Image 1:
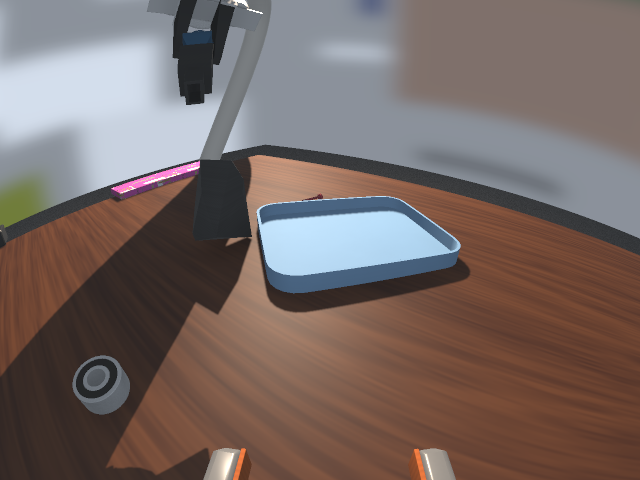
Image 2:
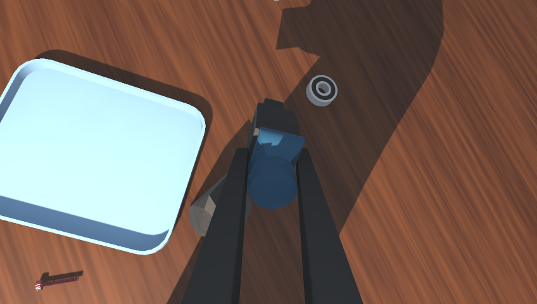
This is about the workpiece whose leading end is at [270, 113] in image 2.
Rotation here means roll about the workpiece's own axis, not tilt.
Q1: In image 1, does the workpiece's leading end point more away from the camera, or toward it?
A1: Toward
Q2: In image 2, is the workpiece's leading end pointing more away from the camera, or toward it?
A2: Away
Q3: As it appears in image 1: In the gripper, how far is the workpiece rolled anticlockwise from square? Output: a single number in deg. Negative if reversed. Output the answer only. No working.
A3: +16.2
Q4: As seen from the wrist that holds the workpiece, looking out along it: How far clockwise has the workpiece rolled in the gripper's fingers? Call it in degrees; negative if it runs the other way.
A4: +16.2
